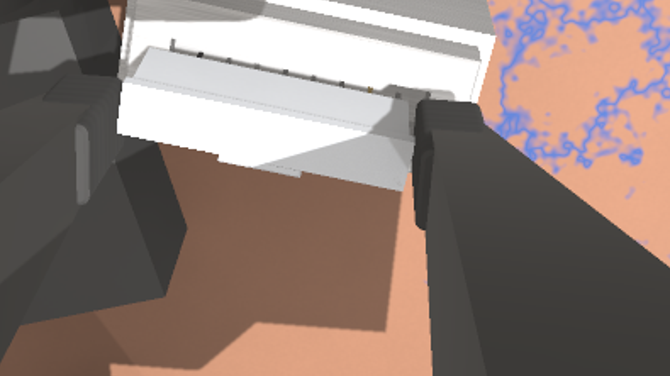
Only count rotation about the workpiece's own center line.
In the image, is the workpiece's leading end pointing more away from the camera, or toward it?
away

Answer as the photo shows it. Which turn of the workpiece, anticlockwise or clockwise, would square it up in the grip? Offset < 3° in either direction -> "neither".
anticlockwise
